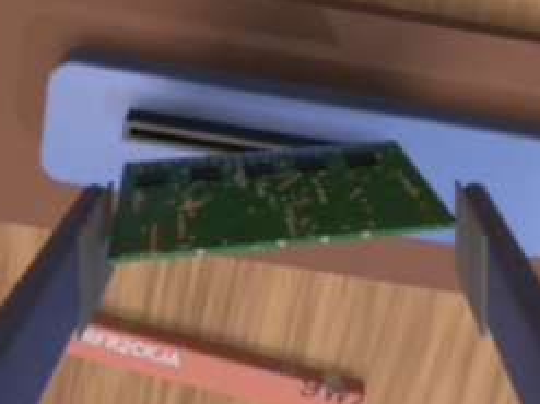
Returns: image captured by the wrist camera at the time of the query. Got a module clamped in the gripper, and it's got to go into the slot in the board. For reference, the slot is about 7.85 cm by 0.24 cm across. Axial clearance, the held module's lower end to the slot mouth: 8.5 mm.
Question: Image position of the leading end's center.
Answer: (263, 153)

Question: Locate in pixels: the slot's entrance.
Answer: (261, 153)

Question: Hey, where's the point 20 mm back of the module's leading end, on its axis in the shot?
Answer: (272, 183)

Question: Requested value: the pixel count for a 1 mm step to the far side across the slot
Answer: 3.0

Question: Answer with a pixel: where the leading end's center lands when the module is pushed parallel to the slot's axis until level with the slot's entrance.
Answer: (264, 136)

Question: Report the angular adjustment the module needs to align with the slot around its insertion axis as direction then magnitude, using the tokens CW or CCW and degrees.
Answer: CW 11

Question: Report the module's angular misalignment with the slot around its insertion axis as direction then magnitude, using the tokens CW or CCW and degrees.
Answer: CCW 11

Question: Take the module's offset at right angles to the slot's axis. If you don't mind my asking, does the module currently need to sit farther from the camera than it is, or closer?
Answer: farther

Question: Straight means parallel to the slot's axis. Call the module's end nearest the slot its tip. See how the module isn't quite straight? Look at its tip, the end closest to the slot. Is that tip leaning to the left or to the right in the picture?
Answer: Left

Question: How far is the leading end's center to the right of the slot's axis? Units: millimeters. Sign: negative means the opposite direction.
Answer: 0.7

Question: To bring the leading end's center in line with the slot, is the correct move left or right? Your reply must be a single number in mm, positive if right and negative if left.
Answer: -0.7

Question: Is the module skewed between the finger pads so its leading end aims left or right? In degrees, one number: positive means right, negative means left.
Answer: -10

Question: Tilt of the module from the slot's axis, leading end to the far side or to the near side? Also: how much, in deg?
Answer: 11° to the far side

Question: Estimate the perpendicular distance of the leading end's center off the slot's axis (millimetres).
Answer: 5.5
